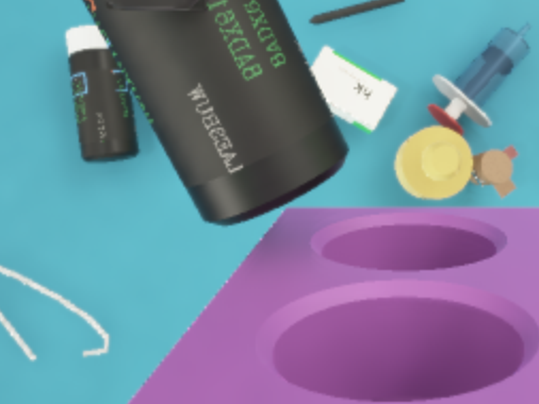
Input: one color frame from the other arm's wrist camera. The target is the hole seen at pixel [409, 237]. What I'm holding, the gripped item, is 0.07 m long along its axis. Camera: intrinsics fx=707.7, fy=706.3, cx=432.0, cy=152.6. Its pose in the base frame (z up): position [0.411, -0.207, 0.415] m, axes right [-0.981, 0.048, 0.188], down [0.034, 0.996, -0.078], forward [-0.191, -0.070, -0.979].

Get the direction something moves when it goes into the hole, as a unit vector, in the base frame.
[0.00, 0.97, -0.25]
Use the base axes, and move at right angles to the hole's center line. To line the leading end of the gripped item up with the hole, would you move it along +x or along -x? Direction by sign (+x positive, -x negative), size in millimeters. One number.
-23.0
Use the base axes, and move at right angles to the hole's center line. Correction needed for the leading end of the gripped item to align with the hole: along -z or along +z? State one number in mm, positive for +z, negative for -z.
1.4
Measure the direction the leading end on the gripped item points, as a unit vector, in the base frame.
[-0.41, 0.89, -0.20]
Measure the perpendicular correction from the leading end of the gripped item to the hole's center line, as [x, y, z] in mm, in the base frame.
[-23.0, 0.4, 1.4]
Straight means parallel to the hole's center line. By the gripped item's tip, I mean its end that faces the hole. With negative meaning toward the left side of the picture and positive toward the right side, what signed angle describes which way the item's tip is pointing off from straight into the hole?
+24.0°
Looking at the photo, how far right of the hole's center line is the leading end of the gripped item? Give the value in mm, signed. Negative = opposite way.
-23.0
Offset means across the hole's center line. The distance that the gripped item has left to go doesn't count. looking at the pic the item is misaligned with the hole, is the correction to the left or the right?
to the right
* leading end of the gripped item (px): [281, 191]
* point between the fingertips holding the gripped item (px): [178, 15]
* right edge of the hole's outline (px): [494, 234]
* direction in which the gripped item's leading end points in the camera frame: [0.40, 0.89, 0.21]
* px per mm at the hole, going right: 5.3
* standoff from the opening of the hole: 9.5 mm
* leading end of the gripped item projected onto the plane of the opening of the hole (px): [283, 242]
